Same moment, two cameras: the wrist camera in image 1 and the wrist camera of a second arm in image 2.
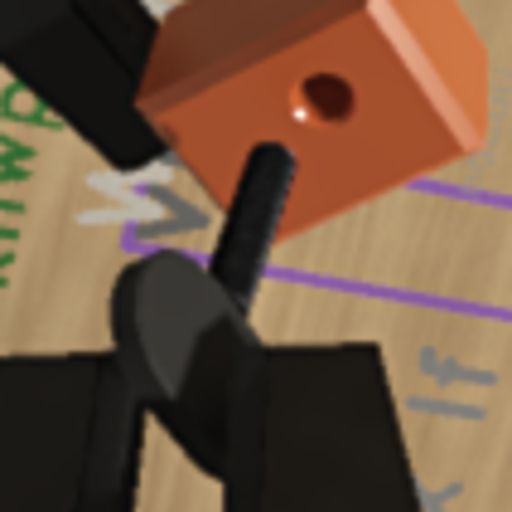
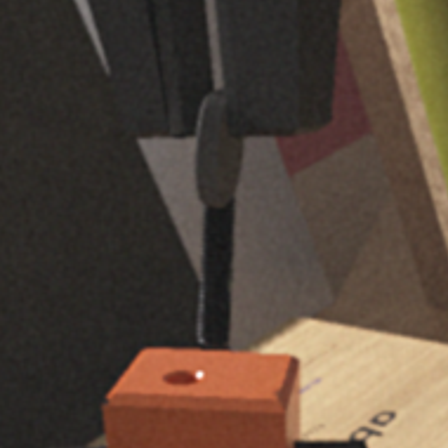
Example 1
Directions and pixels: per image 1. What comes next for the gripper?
Swing the held screw's rear end 5 degrees right, pivoting on its leading end. Move the held screw 3.1 mm right and 2.8 mm toward the camera. Then guide it straight in.

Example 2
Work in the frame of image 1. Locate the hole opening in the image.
(323, 100)

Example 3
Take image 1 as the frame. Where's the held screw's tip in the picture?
(272, 160)

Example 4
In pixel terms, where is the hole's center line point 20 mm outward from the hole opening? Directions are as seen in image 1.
(299, 258)

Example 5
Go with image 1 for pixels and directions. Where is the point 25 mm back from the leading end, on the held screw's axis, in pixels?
(197, 382)

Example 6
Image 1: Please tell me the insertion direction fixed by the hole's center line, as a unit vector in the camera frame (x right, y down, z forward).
[0.06, -0.59, 0.80]

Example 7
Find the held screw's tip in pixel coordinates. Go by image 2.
(214, 340)

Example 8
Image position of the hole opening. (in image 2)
(183, 377)

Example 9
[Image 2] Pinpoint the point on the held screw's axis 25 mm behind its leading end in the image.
(221, 131)

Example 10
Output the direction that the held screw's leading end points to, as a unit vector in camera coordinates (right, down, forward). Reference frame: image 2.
[-0.08, 0.89, 0.45]

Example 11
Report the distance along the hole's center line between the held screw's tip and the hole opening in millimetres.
5.2 mm

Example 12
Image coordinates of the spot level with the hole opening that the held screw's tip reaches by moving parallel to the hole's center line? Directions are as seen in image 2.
(215, 378)

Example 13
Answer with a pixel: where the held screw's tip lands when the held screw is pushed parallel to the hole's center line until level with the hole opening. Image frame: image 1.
(279, 123)

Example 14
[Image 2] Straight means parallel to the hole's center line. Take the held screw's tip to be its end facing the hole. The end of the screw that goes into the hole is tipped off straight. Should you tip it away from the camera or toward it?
toward

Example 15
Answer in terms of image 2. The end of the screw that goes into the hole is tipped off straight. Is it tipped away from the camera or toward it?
away
